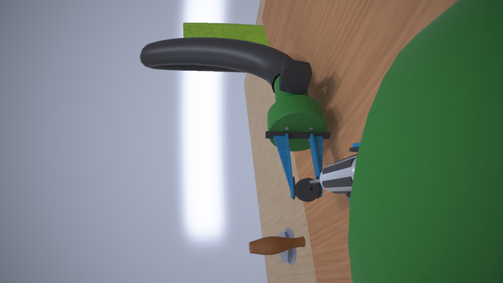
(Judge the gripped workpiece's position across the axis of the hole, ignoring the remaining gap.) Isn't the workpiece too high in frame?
Yes
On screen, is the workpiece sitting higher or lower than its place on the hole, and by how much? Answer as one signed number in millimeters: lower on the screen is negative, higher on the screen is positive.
+7.0 mm
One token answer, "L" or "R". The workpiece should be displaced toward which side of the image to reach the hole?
R
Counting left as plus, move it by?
-3.7 mm
